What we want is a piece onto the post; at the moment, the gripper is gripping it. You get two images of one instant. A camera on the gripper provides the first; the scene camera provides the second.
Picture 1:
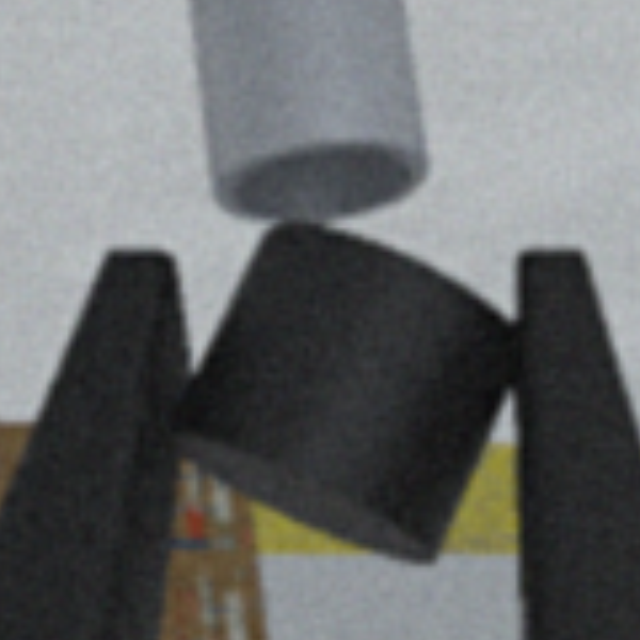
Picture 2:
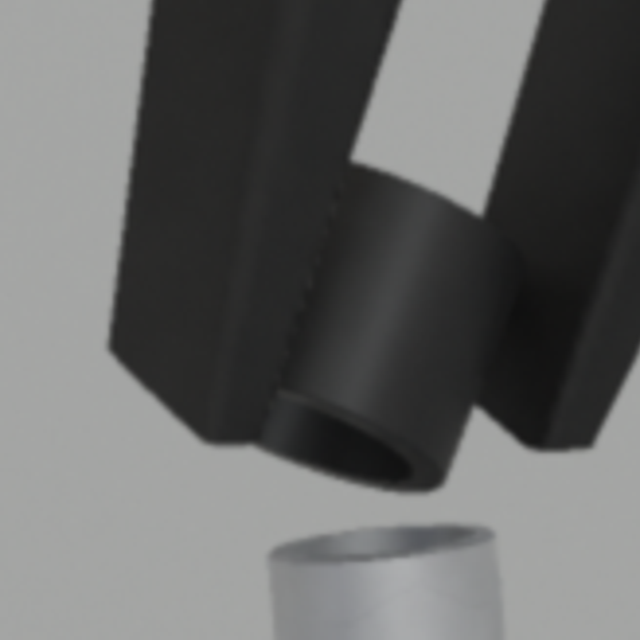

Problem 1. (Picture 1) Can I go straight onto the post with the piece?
No. Swing the piece's tail end 32.4° to the right, pivoting on its leading end. Shift the piece 3.9 mm to the left and 2.2 mm nearer to the camera. Then push it straight on.
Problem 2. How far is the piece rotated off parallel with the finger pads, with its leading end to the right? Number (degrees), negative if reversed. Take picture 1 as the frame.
23.7
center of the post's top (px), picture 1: (322, 187)
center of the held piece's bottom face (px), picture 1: (396, 292)
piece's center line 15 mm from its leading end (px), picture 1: (300, 495)
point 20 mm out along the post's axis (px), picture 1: (362, 479)
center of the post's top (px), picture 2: (381, 540)
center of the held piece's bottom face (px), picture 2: (302, 432)
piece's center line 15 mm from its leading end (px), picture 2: (385, 220)
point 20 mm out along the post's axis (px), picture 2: (353, 227)
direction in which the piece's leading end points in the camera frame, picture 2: [-0.34, 0.86, -0.37]
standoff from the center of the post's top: 7.3 mm
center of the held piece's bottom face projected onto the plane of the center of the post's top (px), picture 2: (312, 548)
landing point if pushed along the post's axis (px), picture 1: (380, 190)
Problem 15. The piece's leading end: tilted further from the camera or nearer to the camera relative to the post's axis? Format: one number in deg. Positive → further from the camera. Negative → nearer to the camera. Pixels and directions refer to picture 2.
-20.3
